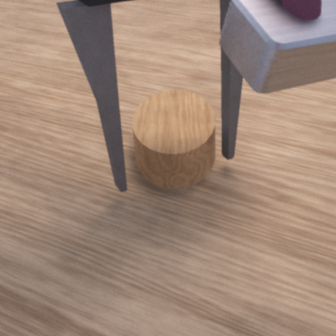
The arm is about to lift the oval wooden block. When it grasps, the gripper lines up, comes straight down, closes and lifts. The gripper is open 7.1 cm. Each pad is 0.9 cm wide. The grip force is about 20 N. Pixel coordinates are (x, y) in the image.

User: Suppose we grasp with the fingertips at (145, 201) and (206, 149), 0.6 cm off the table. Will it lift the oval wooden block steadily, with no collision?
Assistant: No.
